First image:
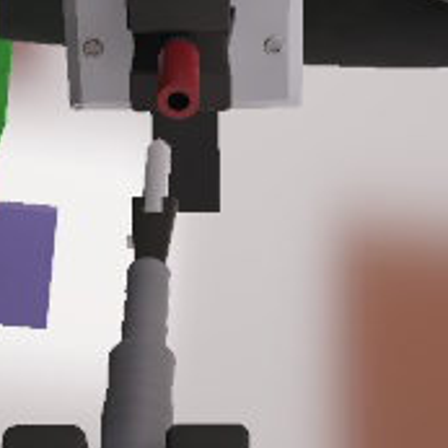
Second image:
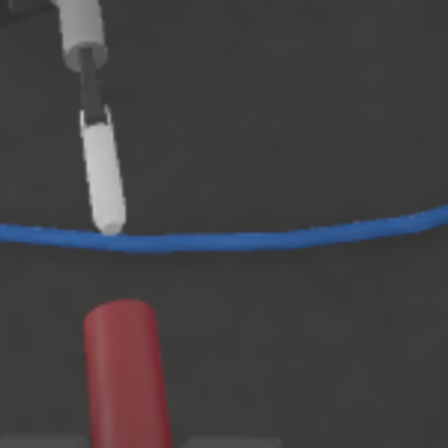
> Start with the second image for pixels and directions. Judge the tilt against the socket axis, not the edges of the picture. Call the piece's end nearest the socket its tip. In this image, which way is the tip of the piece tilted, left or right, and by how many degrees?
Right, 2.3 degrees

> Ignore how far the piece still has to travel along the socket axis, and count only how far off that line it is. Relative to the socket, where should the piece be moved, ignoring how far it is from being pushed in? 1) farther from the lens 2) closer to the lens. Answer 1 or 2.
2

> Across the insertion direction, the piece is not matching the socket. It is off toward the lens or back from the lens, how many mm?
Back from the lens, 2.9 mm.
